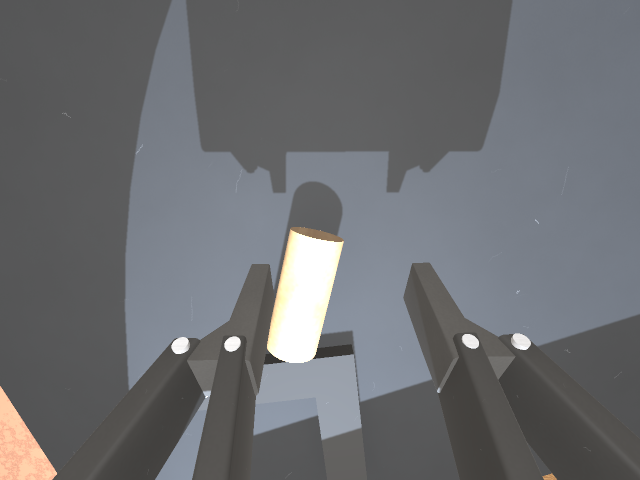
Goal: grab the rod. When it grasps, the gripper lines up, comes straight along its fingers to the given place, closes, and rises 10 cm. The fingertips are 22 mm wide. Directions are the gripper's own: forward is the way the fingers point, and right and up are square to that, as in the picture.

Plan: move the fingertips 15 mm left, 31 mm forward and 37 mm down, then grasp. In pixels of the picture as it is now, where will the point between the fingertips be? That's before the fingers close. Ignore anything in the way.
[309, 290]

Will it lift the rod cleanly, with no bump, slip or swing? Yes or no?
Yes

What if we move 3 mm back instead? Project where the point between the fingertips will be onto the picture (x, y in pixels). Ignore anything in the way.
[340, 287]

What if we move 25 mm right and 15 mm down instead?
[392, 305]

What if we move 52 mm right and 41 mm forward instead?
[426, 229]

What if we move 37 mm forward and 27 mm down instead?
[333, 271]
